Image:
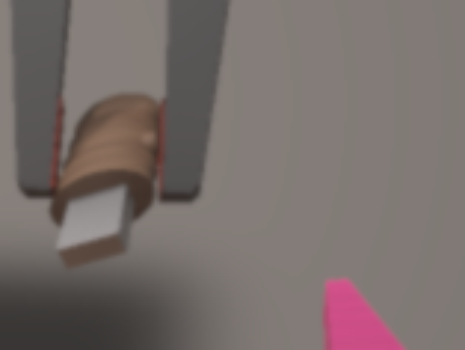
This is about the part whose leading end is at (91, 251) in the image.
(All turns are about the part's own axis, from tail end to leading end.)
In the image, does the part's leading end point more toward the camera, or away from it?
toward
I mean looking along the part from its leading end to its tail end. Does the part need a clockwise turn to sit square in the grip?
yes
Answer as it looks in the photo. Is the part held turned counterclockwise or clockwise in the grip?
counterclockwise
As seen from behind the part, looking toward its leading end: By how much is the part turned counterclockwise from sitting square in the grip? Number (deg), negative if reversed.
-20
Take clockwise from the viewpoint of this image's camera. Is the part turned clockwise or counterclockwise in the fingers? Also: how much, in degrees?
counterclockwise, 20 degrees
